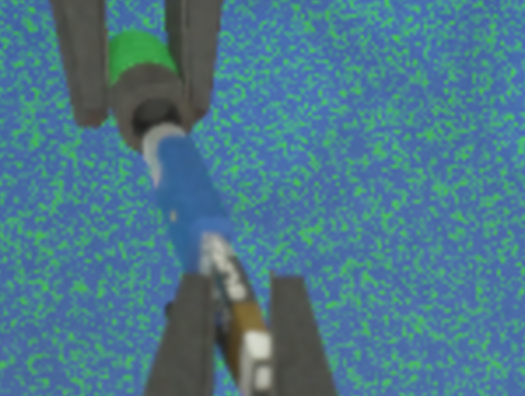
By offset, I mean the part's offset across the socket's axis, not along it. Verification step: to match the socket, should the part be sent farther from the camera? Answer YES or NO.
NO
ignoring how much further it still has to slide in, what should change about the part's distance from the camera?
make it closer
